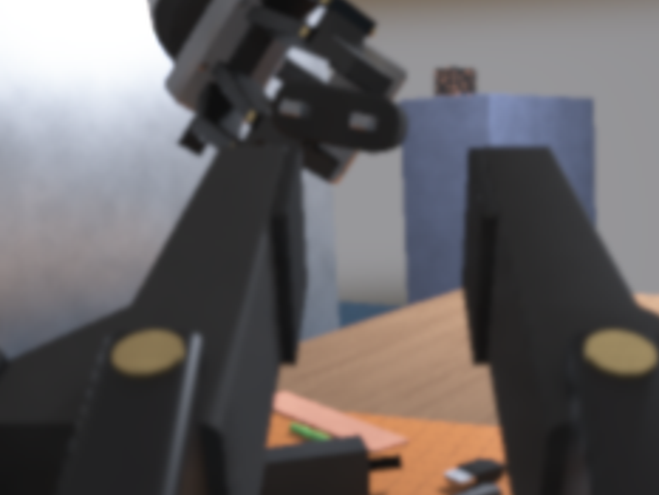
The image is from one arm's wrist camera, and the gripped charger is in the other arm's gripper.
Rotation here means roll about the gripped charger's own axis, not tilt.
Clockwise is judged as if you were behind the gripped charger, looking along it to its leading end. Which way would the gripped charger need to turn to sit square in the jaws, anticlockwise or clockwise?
Anticlockwise
